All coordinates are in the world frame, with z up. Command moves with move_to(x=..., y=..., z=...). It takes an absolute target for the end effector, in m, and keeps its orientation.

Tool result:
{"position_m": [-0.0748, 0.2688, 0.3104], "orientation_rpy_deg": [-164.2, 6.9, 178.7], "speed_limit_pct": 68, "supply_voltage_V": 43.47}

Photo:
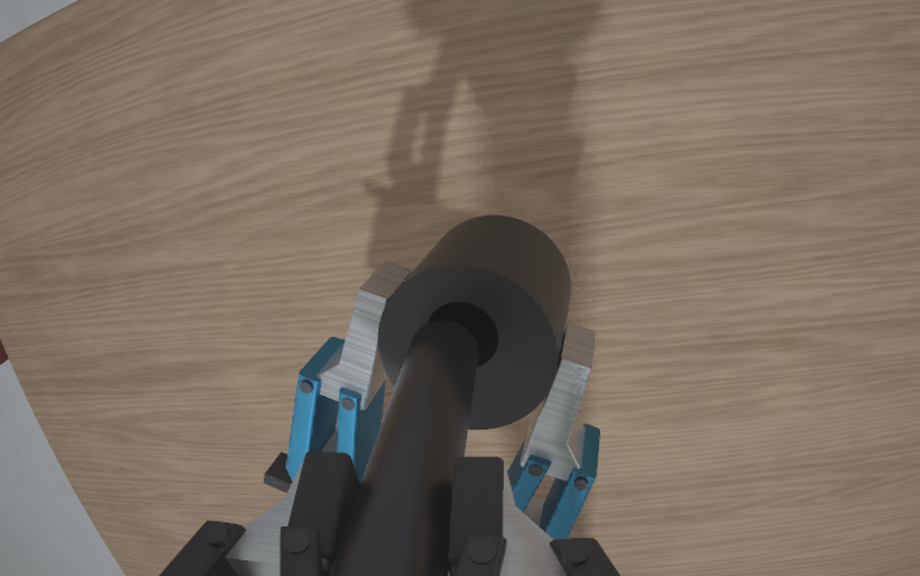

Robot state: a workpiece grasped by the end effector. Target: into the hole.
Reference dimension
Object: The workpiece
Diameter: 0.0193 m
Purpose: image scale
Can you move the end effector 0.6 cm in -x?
move_to(x=-0.0808, y=0.2688, z=0.3104)
